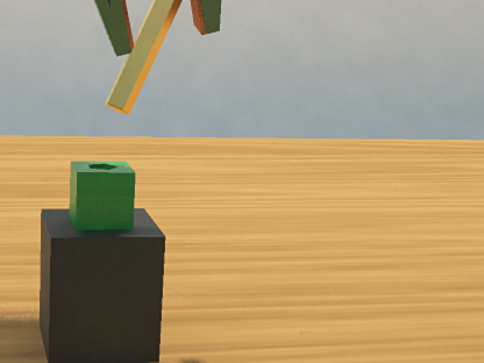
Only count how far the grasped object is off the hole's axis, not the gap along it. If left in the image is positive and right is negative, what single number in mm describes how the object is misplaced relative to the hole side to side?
-3.3 mm
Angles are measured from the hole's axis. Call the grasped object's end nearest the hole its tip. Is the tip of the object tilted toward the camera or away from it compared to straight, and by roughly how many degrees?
Toward the camera, 15°
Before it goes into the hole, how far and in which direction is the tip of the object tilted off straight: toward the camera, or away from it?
15° toward the camera
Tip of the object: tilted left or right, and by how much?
Left by 23°
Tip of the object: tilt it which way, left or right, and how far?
23° to the right
